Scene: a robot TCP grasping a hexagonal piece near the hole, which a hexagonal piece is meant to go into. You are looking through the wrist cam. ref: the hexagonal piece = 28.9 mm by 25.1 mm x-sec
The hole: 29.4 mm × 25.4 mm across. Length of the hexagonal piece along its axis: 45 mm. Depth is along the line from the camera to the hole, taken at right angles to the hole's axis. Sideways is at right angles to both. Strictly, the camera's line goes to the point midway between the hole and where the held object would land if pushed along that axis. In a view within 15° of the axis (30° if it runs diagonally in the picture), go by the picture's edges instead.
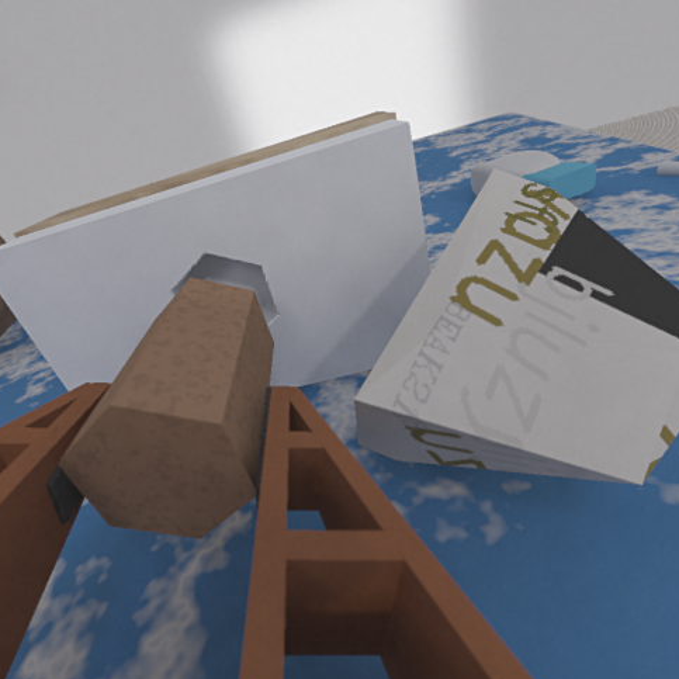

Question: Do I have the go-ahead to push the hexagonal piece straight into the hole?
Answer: Yes. It's lined up and straight, so push it straight in.
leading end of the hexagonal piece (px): (215, 331)
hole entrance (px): (225, 303)
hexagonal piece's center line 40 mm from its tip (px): (170, 452)
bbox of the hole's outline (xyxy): [174, 255, 275, 346]
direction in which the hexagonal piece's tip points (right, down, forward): [-0.01, -0.49, 0.87]
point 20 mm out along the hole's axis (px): (212, 339)
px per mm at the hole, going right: 3.7
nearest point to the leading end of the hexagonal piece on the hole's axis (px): (215, 331)
